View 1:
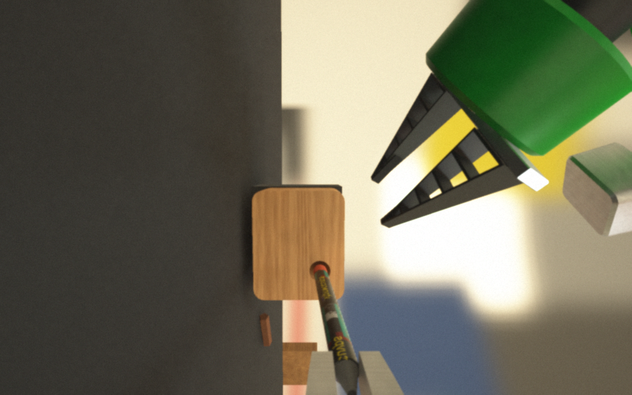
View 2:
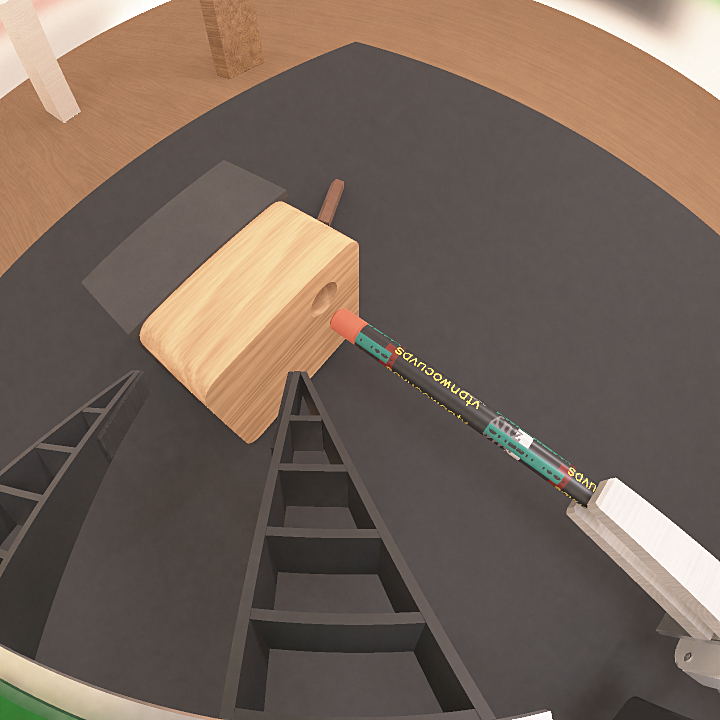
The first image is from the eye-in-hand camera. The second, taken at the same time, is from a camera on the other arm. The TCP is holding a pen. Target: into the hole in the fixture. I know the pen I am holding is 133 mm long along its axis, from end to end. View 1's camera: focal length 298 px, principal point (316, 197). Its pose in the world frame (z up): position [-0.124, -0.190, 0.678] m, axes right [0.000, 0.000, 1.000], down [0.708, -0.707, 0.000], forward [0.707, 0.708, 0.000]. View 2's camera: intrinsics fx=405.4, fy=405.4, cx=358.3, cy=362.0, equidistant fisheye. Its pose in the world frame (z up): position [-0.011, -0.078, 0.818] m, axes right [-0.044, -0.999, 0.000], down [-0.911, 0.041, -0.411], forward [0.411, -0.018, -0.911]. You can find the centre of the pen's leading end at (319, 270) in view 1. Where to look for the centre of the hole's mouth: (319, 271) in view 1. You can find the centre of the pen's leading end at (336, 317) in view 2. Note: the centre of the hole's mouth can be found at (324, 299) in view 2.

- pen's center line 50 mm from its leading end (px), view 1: (326, 296)
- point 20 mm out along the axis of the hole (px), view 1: (320, 280)
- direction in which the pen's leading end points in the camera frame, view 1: [-0.07, -0.05, 1.00]
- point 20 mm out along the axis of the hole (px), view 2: (363, 325)
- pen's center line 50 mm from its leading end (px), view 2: (442, 390)
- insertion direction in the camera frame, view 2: [-0.79, -0.56, 0.25]
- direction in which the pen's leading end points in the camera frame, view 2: [-0.77, -0.55, 0.32]
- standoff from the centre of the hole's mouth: 9.4 mm
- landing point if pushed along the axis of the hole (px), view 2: (318, 305)
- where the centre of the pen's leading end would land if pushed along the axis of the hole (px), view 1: (319, 266)
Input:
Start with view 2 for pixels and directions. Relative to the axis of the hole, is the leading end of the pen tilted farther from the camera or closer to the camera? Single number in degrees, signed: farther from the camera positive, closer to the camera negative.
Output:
4
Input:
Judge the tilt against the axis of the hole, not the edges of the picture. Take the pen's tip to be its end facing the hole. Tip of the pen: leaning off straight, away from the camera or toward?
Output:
Away
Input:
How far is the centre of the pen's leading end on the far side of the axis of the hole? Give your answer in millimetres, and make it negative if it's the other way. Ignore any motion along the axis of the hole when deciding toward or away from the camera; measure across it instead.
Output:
-1.3
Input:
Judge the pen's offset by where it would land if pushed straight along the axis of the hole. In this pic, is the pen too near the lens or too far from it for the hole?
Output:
Too near
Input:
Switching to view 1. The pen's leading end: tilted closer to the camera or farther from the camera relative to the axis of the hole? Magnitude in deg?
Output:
farther, 2°
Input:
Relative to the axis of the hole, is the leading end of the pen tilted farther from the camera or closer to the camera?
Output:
farther
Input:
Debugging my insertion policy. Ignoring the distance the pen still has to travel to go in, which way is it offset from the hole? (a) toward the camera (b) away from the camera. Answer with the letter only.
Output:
a
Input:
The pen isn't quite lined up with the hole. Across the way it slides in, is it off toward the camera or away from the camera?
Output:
toward
